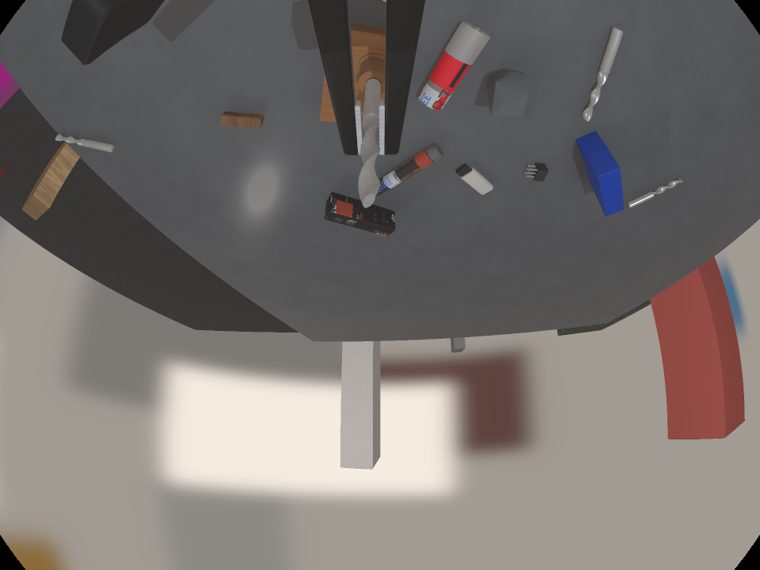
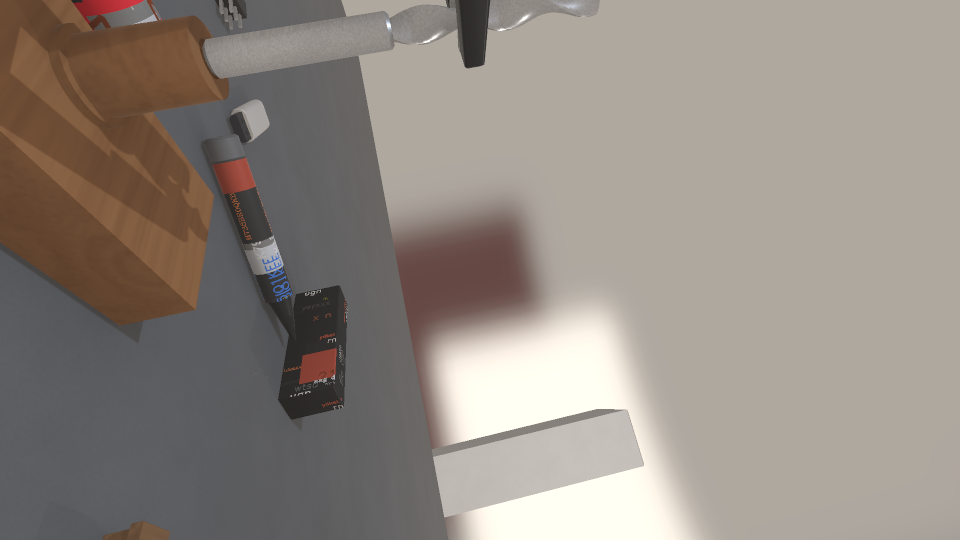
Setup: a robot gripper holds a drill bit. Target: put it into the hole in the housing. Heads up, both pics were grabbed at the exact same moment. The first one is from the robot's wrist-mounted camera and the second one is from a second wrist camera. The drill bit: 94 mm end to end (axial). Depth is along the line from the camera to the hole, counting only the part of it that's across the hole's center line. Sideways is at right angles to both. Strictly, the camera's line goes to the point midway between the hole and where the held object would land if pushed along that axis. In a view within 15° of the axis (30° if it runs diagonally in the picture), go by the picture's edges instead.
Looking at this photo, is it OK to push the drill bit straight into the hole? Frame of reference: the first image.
Yes. It's lined up and straight, so slide it straight in.
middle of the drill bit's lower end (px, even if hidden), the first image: (373, 84)
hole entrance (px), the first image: (373, 83)
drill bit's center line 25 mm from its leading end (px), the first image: (372, 103)
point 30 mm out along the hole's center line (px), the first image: (372, 108)
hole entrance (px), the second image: (209, 59)
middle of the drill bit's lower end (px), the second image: (210, 59)
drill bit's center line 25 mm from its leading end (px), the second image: (318, 42)
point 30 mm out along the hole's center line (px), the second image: (338, 38)
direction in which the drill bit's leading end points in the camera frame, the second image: [-0.97, 0.21, -0.08]
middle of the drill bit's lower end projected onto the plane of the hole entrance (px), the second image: (210, 59)
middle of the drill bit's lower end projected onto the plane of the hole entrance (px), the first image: (373, 83)
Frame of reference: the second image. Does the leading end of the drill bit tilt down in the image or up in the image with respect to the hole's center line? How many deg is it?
0°
